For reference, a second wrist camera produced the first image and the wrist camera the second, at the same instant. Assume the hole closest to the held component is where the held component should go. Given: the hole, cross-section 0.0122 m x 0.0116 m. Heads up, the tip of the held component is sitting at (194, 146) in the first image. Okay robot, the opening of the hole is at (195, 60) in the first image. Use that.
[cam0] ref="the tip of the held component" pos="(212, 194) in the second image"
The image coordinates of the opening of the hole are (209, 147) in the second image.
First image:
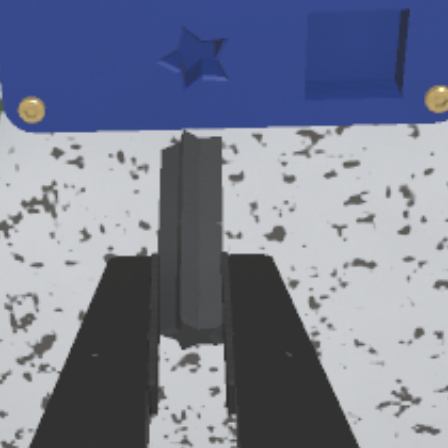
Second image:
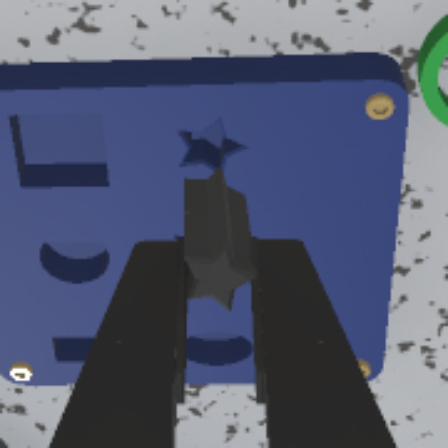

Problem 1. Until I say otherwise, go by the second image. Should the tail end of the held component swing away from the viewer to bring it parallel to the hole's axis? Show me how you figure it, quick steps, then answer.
If it were straight, the held component would be seen about 40° from end-on
It's seen about 19° from end-on
Its tail end leans 40 - 19 = 21° toward the viewer, so its tip points away from the viewer
=> yes
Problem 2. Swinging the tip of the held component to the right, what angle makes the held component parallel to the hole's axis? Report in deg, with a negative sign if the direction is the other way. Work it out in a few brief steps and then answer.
Tip at (212, 194)
30 mm back along its center line: (216, 261)
If it were straight, that would be at (213, 320)
The difference has a component of 3.3 px to the right
At about 6.7 px/mm, that's 3.3 / 6.7 = 0.5 mm
Its tail end leans asin(0.5 / 30) = 1° that way, so its tip points to the left
=> 1
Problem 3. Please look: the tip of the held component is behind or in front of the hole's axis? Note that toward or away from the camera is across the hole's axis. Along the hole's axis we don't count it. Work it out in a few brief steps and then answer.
The second image: tip at (212, 194), hole at (209, 147)
The first image: tip at (194, 146), hole at (195, 60)
Let g be the gap along the axis, d the offset away from the second image's camera, and s the offset to the right in the second image
s ≈ 0.4 mm
In the second image it looks 8.1 mm out along the axis: 0.6 g + 0.8 d = 8.1
In the first image it looks 14.5 mm out along the axis: 0.45 g - 0.9 d - 0.02 s = 14.5
Solving: g = 21.0 mm, d = -5.6 mm
=> in front
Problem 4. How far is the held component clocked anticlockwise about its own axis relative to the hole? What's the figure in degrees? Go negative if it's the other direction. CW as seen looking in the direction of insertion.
0
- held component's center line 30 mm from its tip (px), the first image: (193, 298)
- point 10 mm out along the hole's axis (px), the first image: (196, 86)
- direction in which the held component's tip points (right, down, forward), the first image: [0.06, -0.79, 0.60]
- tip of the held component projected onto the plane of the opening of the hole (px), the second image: (211, 123)
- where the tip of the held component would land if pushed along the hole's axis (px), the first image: (193, 88)
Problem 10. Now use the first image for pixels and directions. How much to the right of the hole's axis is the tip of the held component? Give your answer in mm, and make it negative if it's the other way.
-0.5
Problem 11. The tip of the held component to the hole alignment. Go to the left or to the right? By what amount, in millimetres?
right, 0.5 mm
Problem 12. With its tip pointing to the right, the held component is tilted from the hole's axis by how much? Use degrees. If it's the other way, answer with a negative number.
1
